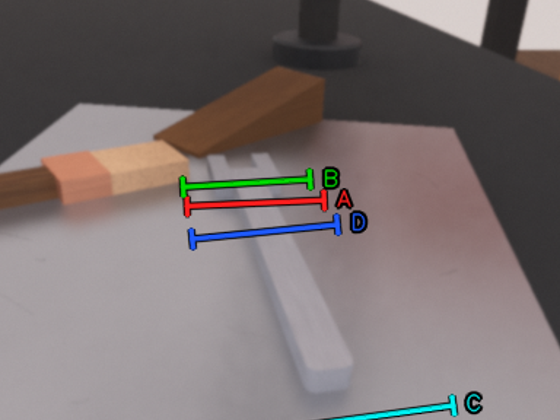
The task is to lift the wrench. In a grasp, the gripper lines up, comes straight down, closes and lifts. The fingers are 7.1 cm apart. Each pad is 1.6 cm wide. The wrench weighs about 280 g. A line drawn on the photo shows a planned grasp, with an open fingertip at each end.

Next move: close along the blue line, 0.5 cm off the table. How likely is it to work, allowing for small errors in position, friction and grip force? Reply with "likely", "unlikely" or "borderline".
likely
